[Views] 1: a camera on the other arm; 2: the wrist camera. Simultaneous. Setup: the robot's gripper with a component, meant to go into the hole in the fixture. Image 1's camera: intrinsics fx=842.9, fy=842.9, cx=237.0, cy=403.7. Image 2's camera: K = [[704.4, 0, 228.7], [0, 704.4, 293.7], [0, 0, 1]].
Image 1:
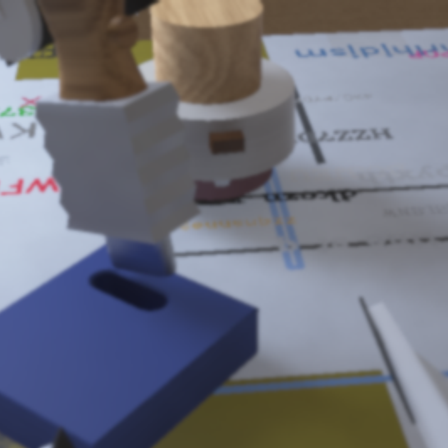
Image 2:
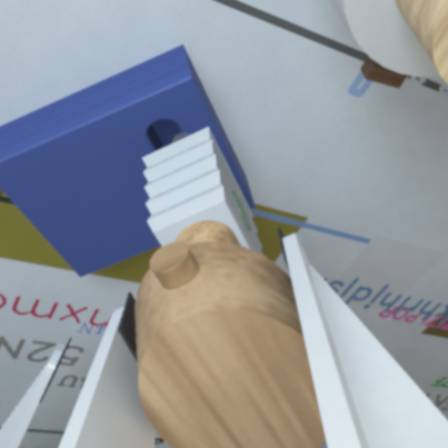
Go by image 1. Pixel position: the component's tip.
(144, 268)

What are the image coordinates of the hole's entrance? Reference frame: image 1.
(128, 289)

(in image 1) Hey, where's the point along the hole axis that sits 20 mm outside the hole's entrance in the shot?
(121, 223)

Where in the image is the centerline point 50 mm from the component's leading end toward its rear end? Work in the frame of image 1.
(98, 72)

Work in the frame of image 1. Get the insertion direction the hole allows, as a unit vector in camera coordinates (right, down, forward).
[0.00, 0.73, 0.68]

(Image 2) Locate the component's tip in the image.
(195, 163)

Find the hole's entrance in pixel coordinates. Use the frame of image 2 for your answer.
(175, 153)

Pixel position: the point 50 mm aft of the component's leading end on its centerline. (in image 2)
(216, 272)

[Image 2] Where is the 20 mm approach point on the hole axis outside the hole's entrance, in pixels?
(185, 202)

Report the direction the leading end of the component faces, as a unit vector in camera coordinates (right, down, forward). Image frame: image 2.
[-0.13, -0.64, 0.76]

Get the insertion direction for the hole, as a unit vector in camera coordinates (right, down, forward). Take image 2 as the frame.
[-0.19, -0.76, 0.62]

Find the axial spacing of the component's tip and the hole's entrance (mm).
4.9 mm

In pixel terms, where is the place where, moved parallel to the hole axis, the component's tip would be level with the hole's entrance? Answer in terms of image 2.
(192, 151)

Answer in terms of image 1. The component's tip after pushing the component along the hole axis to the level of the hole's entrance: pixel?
(145, 283)

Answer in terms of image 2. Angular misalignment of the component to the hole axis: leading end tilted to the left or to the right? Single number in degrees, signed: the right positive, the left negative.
1

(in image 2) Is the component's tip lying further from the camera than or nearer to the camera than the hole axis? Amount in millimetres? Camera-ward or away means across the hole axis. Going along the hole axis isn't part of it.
Further, 0.7 mm

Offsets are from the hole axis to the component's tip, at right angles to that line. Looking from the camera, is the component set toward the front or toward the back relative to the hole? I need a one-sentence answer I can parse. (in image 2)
It is set toward the back.

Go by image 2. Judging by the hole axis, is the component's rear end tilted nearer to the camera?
Yes

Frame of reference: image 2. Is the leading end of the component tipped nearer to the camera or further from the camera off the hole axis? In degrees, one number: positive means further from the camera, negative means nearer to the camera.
11

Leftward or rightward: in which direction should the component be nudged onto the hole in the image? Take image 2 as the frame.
Leftward

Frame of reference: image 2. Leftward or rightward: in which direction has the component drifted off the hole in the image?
Rightward

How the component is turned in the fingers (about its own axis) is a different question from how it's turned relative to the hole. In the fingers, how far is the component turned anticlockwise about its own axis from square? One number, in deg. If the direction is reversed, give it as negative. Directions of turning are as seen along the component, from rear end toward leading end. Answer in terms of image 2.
0

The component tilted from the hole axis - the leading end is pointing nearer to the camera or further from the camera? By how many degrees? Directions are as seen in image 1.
Nearer, 9°

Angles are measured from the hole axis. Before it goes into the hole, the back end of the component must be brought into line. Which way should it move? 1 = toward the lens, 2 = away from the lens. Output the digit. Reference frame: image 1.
1
